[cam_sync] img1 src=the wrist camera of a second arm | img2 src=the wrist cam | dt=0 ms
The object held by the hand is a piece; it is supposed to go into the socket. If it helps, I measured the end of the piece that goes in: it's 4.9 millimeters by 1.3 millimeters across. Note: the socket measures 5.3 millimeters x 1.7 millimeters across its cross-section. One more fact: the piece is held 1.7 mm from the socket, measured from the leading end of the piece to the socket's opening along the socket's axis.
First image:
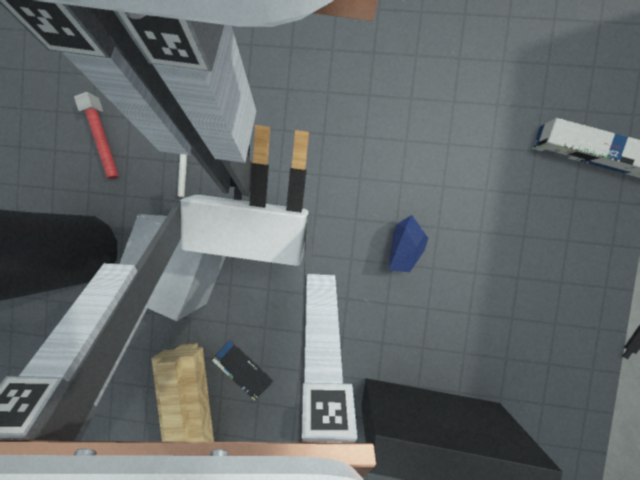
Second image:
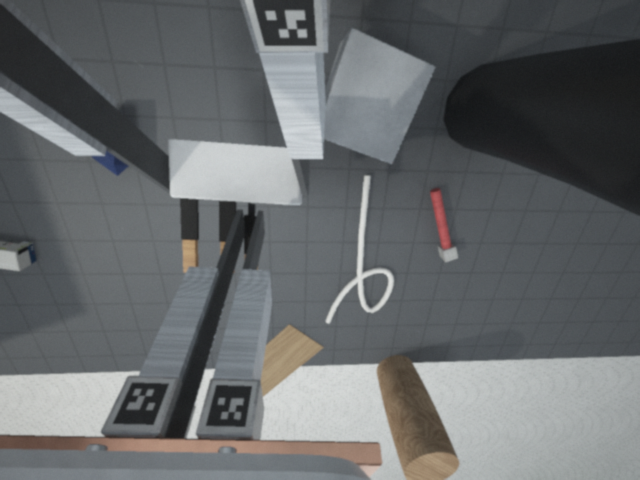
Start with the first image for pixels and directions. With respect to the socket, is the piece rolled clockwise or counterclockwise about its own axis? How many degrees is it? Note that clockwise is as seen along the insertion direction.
Can't tell exactly from this view: somewhere between 24 degrees counterclockwise and 82 degrees counterclockwise. I'd look again from closer, or from another side.

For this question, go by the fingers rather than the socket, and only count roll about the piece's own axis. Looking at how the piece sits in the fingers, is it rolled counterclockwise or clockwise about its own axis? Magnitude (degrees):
Hard to tell from this view: probably between 18 degrees counterclockwise and 76 degrees counterclockwise. I'd look again from closer, or from another side.

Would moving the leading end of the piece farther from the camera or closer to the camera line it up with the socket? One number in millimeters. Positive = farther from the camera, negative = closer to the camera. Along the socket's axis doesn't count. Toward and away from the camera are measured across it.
-0.3

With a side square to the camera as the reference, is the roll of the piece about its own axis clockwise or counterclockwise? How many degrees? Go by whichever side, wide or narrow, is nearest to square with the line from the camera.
Can't tell exactly from this view: probably between 31 degrees clockwise and 27 degrees counterclockwise. A closer look or another angle would help.

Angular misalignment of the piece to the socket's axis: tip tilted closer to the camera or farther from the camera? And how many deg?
Unclear from this view: probably between 22 degrees closer and 8 degrees farther. A closer look or another angle would help.
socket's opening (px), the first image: (221, 201)
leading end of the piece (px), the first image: (237, 200)
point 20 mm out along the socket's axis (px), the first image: (222, 169)
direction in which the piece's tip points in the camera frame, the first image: [-0.13, 0.97, 0.21]
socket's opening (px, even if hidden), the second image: (265, 202)
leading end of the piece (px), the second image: (251, 203)
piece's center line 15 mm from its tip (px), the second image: (251, 226)
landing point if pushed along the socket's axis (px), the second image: (251, 200)
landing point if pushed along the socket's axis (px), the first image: (237, 202)

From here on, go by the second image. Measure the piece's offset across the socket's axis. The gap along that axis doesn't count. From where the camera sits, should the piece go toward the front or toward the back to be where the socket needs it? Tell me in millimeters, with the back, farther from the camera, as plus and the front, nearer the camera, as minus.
-5.0 mm

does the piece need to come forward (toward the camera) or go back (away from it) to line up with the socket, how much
forward, 5.0 mm
